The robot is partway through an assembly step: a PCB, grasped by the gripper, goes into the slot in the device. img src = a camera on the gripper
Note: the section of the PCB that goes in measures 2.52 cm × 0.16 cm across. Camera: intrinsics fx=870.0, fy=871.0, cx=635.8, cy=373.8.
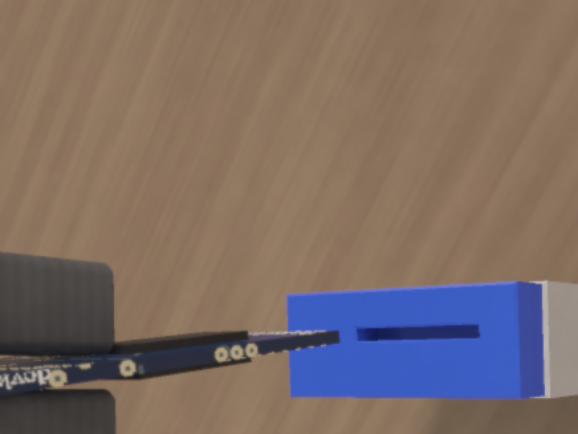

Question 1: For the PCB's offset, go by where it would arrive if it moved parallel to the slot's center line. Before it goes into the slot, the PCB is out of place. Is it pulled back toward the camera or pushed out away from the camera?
Pulled back
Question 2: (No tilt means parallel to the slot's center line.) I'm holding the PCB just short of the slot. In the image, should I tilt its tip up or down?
Down
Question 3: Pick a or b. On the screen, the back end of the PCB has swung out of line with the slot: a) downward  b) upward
a
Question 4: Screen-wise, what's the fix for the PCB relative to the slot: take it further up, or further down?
Take it further up on the screen.
